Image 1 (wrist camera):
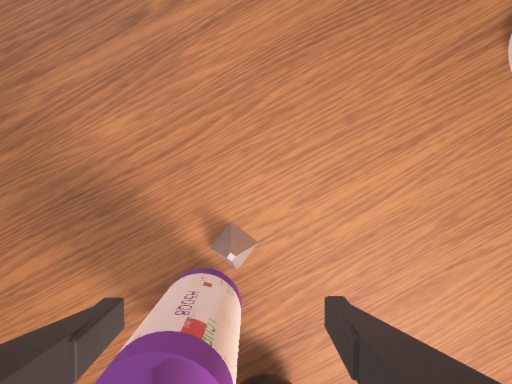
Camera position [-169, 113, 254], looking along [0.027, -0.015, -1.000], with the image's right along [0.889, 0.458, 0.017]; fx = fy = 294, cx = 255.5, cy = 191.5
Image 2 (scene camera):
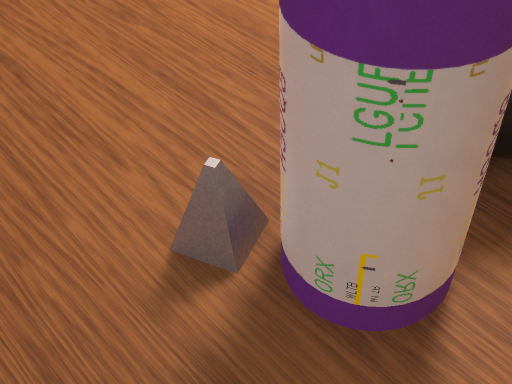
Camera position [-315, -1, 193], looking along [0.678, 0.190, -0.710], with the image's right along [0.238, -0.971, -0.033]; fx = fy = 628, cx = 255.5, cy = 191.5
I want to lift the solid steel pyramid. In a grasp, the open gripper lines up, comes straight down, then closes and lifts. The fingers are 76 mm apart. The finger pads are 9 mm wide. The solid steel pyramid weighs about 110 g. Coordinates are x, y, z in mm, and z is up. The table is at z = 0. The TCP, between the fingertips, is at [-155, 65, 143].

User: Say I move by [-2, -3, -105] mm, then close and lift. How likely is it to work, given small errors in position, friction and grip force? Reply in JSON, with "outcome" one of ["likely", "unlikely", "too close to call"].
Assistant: {"outcome": "too close to call"}
